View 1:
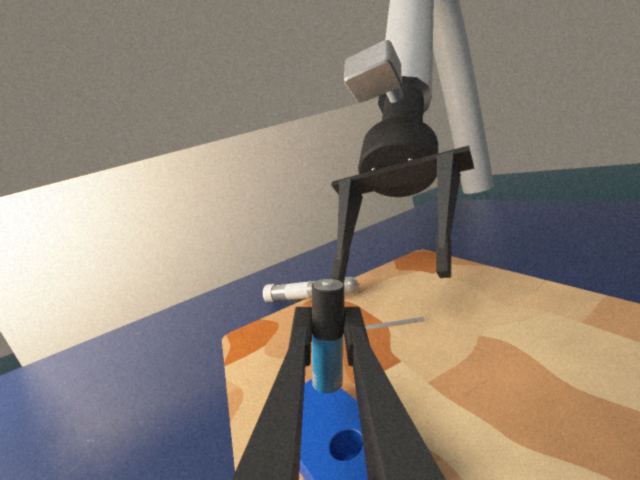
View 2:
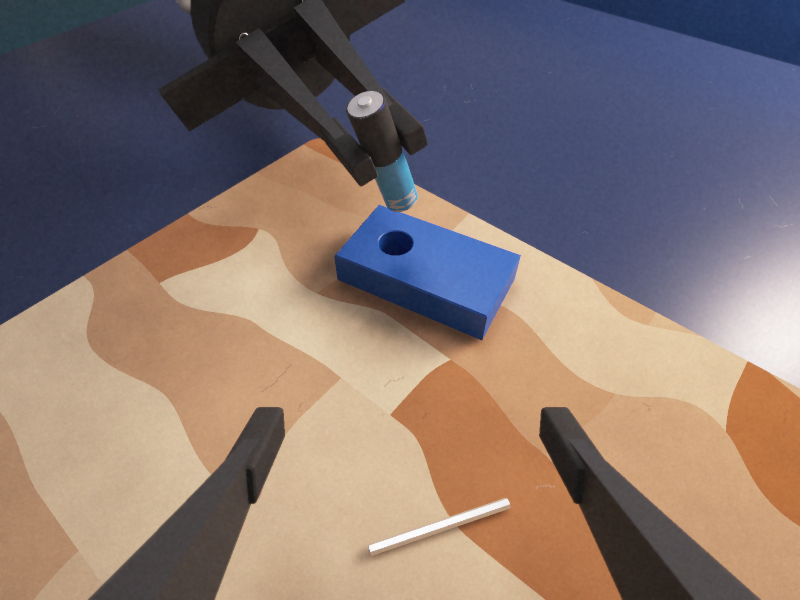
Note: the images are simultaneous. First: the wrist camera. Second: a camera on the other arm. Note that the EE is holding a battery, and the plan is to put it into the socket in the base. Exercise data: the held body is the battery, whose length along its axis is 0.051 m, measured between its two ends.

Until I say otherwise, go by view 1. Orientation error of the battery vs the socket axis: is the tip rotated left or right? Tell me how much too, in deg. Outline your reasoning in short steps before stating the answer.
Tip at [327, 383]
50 mm back along its center line: [328, 284]
If it were straight, that would be at [294, 288]
The difference has a component of 32.8 px right
At about 2.31 px/mm, that's 32.8 / 2.31 = 14.2 mm
Its rear end leans asin(14.2 / 50) = 16° that way, so its tip points left
Answer: left, 16°
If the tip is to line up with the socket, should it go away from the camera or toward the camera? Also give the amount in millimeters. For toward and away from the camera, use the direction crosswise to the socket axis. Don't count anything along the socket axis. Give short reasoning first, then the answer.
View 1: tip at [327, 383], socket at [346, 443]
View 2: tip at [401, 199], socket at [395, 242]
Let g be the gap along the axis, d the offset away from view 1's camera, and s the offset to the right in view 1
s ≈ 1.1 mm
In view 1 it looks 25.1 mm out along the axis: 0.69 g + 0.72 d = 25.1
In view 2 it looks 18.2 mm out along the axis: 0.72 g - 0.53 d - 0.45 s = 18.2
Solving: g = 30.3 mm, d = 5.9 mm
Answer: toward, 5.9 mm
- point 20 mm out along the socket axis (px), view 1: [334, 410]
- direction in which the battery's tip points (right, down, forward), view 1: [0.00, 0.97, 0.25]
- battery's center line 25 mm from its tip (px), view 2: [385, 156]
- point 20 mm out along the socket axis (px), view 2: [395, 210]
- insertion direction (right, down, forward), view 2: [0.00, 0.63, 0.77]
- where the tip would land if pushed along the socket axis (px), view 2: [401, 250]
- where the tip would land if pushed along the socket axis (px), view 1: [344, 433]
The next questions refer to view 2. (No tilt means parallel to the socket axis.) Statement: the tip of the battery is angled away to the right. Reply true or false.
true
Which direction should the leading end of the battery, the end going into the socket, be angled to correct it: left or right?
left
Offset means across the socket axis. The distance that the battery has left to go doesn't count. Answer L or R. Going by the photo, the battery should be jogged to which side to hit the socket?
L
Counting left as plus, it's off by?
-2.9 mm
